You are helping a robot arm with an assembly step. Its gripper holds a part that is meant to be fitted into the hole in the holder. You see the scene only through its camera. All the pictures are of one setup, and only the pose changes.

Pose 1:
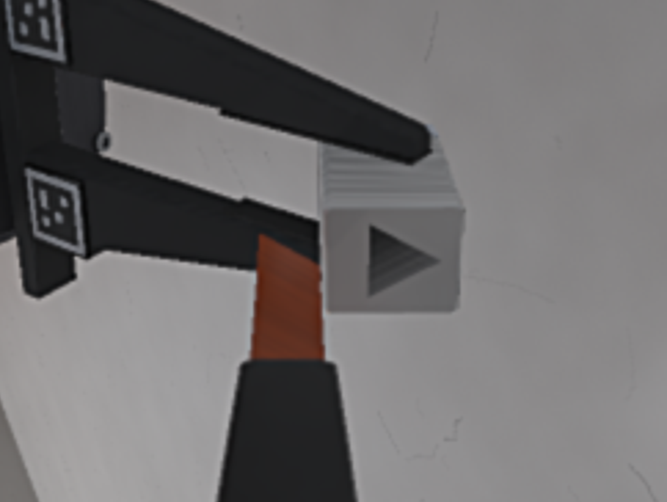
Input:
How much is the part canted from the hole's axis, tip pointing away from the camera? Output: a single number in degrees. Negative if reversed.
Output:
3.4
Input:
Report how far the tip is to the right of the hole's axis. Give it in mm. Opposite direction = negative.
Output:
-15
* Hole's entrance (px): x=393, y=261
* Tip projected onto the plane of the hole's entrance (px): x=280, y=263
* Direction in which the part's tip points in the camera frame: [0.02, -0.34, 0.94]

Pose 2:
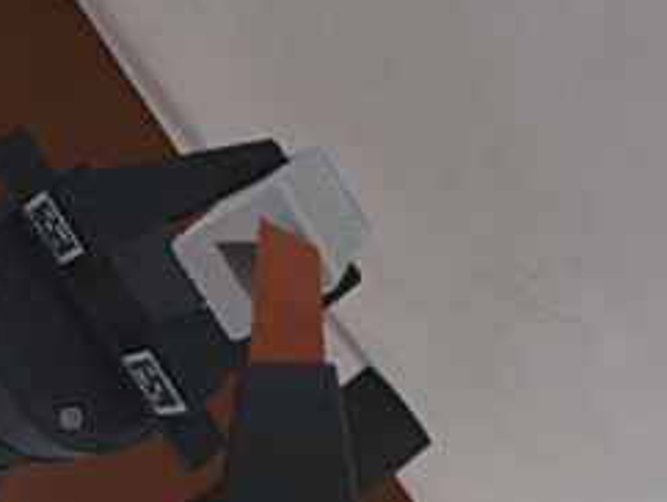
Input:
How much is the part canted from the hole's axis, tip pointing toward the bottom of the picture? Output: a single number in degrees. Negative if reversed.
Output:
-9.6
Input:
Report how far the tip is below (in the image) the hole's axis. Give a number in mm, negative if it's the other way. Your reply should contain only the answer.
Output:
-4
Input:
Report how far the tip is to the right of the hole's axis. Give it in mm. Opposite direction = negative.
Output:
5
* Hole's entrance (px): x=252, y=264
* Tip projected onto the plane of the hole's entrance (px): x=285, y=241
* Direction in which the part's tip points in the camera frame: [0.02, -0.39, 0.92]

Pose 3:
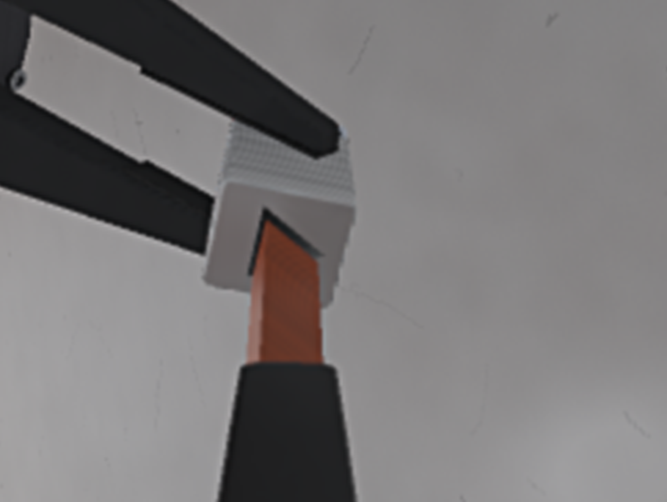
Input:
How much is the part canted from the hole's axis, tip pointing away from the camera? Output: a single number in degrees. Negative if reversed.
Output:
0.6
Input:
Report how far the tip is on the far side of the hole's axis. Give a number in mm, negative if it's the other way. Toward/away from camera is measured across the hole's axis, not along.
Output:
0
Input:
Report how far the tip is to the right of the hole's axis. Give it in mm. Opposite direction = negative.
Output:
0
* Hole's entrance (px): x=278, y=246
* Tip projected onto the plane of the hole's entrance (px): x=279, y=246
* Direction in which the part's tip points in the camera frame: [0.02, -0.38, 0.93]

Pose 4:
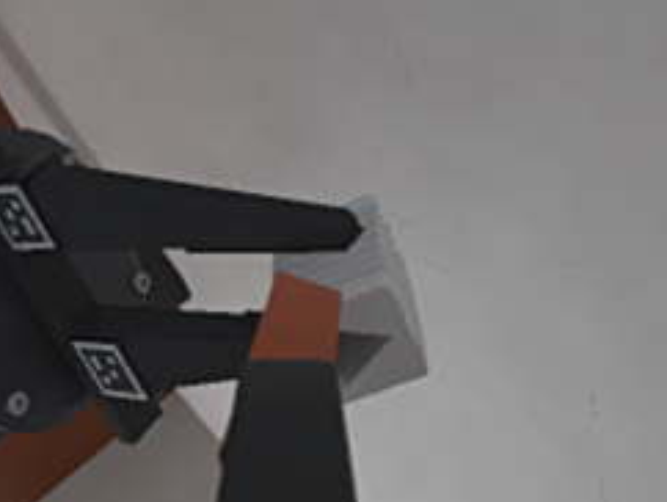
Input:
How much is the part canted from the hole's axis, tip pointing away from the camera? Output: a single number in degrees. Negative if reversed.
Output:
10.8
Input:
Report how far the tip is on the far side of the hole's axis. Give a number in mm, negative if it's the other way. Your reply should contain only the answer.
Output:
-11
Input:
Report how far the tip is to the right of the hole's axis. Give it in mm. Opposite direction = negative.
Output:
-6
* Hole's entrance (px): x=350, y=351
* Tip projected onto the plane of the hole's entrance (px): x=303, y=288
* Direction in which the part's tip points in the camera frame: [0.11, -0.22, 0.97]

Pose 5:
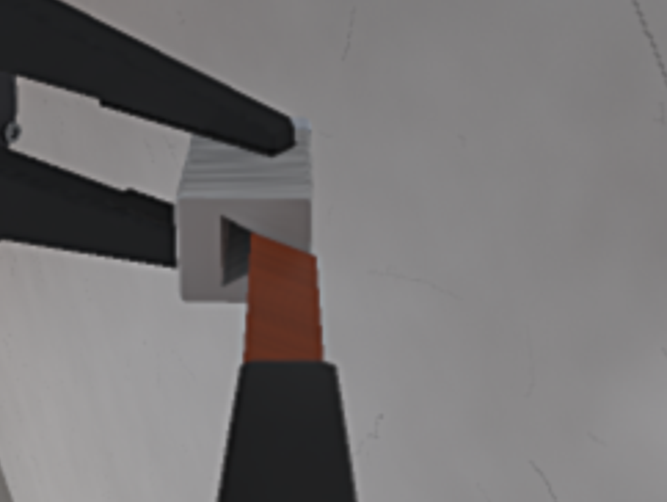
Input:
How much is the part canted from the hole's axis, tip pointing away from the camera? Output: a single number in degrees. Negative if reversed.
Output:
2.9
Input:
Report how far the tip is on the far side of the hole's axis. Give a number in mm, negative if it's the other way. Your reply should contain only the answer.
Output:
0
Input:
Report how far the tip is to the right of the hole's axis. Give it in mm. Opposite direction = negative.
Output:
4
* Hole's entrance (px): x=244, y=251
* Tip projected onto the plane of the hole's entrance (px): x=276, y=254
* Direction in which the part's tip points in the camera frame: [0.01, -0.35, 0.94]

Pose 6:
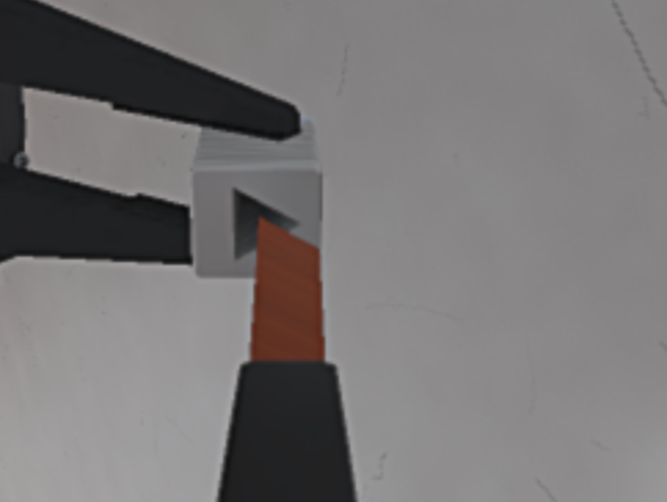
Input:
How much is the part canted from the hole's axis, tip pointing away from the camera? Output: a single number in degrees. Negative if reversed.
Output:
-6.0
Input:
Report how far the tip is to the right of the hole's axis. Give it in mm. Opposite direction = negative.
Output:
3
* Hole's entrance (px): x=256, y=224
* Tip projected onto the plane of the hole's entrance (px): x=279, y=224
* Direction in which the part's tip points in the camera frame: [0.02, -0.39, 0.92]

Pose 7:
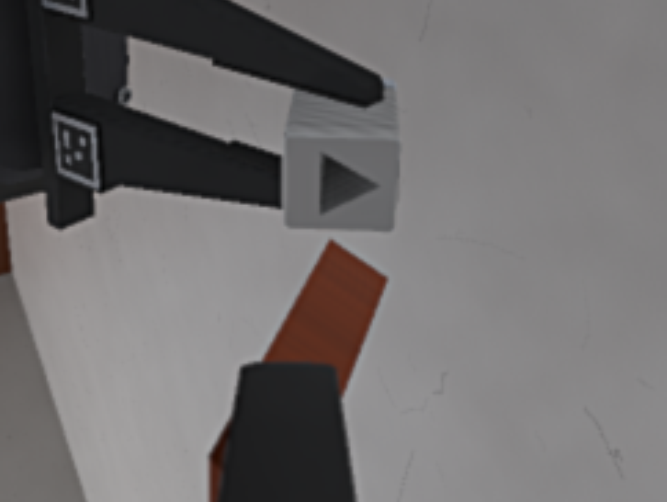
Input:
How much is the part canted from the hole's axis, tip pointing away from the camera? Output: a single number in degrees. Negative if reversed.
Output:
4.2
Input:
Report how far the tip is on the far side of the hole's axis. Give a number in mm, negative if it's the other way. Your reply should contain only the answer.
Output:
0
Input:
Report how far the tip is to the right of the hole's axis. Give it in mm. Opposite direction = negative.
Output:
2
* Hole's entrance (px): x=340, y=184
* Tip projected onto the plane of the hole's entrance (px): x=352, y=183
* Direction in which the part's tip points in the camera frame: [0.26, -0.31, 0.91]

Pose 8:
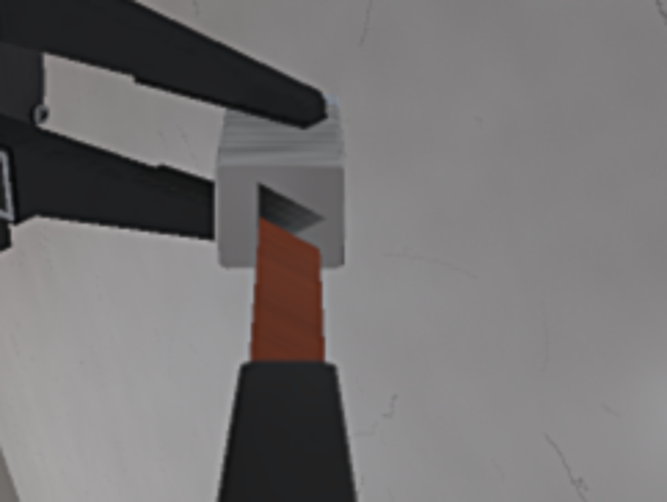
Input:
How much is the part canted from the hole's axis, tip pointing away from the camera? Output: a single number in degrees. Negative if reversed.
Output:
0.0
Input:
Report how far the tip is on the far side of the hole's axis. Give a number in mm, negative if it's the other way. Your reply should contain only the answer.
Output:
0
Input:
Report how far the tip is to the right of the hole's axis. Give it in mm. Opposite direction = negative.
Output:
0
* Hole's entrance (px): x=280, y=218
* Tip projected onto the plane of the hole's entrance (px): x=280, y=218
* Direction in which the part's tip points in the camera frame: [0.02, -0.39, 0.92]
